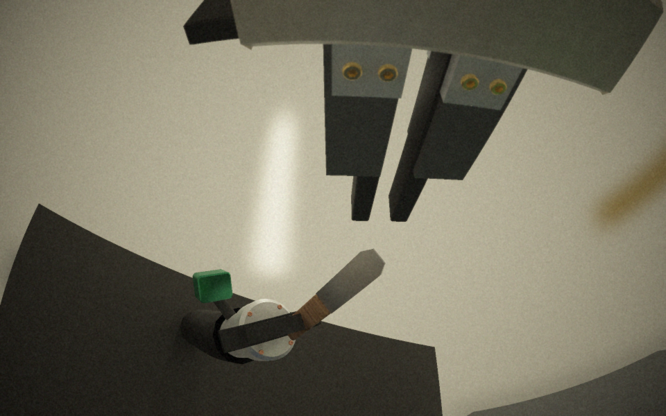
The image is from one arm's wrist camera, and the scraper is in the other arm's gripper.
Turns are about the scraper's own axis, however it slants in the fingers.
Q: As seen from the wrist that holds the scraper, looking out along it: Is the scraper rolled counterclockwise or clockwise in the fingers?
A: Clockwise

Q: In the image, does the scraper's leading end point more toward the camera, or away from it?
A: Toward
